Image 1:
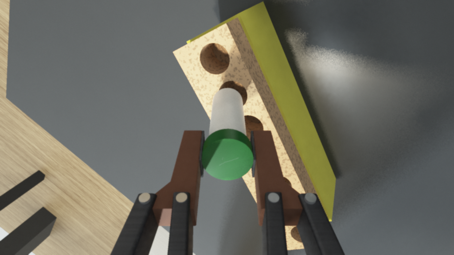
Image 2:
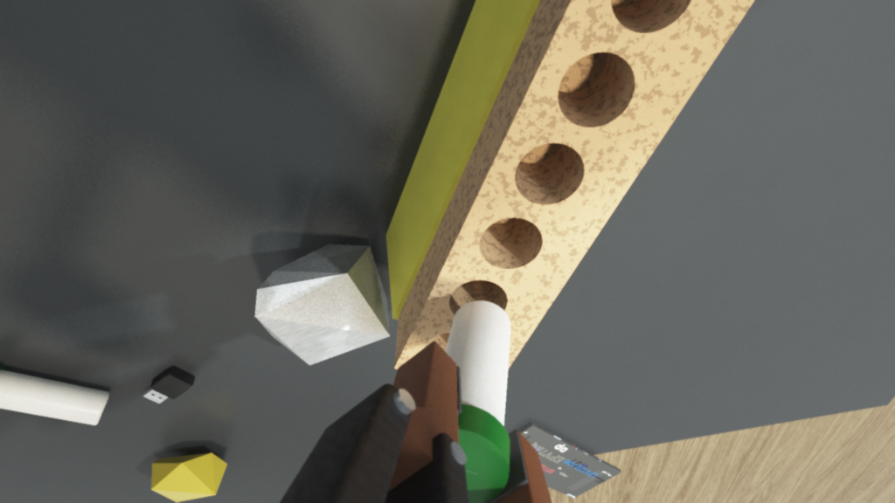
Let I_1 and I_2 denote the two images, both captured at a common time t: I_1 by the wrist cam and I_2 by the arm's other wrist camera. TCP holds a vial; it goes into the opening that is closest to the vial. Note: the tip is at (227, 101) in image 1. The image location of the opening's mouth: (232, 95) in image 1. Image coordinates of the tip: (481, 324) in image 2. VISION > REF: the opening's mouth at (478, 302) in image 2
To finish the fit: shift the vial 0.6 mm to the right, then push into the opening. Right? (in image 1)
No. Swing the vial's rear end 16° to the left, pivoting on its tip. Then make that move, and guide it straight in.
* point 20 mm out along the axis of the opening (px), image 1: (225, 106)
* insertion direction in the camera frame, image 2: [-0.02, -0.60, 0.80]
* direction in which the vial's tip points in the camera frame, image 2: [0.14, -0.40, 0.90]
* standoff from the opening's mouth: 11.6 mm
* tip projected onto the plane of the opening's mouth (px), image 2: (479, 303)
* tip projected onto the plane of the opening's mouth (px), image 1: (231, 95)
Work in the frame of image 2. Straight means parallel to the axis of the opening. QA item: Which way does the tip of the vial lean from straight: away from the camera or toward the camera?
The tip leans 14° away from the camera.
